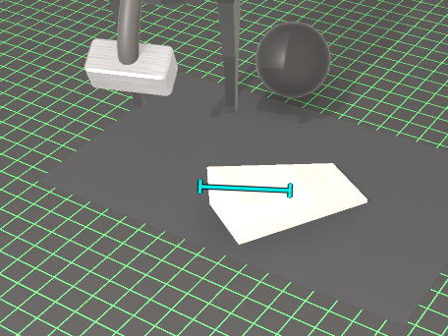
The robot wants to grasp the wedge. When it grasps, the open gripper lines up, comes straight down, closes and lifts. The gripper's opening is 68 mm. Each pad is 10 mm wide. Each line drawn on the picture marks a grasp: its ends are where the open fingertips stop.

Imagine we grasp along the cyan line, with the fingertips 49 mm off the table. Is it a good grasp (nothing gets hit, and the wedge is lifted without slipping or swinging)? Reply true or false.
false
